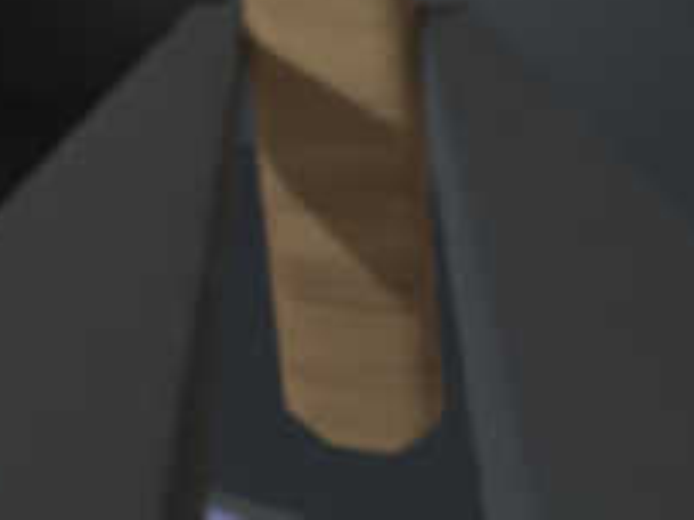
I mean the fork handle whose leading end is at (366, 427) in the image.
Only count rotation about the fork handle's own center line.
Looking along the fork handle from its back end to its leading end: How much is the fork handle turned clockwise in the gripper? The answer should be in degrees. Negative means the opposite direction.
11

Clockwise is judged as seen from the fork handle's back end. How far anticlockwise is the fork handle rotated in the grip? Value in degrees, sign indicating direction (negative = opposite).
-11
